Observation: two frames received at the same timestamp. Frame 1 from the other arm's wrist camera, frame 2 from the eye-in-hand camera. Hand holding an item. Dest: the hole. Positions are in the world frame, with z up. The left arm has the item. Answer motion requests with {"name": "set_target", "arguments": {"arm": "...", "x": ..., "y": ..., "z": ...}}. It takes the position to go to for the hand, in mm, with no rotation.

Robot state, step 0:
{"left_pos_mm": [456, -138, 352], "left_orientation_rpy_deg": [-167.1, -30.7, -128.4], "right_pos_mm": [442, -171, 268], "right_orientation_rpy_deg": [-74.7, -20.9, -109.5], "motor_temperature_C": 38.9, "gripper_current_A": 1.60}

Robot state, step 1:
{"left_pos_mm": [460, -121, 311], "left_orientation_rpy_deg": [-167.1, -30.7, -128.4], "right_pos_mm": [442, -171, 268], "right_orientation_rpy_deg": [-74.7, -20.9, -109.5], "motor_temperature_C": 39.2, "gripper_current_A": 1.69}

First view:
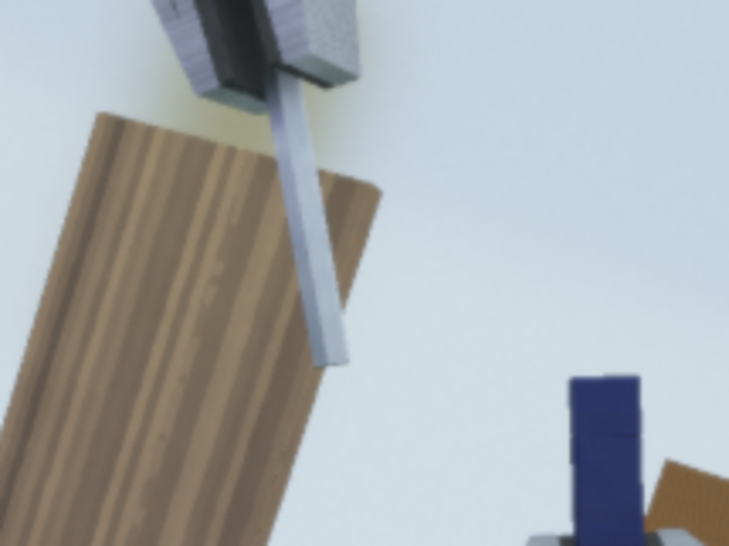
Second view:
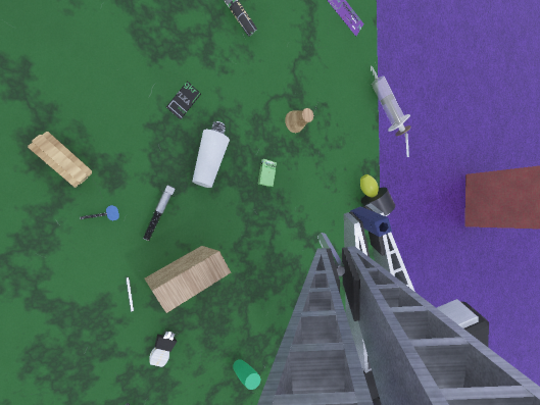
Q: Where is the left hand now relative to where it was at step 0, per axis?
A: [4, 17, -41]
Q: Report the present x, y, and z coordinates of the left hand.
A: [460, -121, 311]
